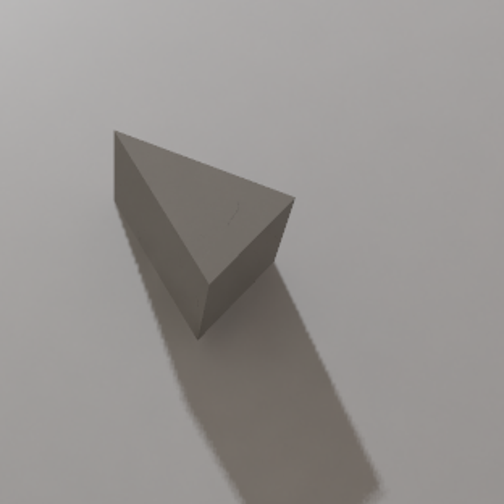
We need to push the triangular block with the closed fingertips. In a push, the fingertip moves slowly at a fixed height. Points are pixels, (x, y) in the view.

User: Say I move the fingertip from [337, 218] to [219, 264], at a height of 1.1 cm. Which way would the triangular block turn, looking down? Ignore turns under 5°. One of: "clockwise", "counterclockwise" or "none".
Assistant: clockwise
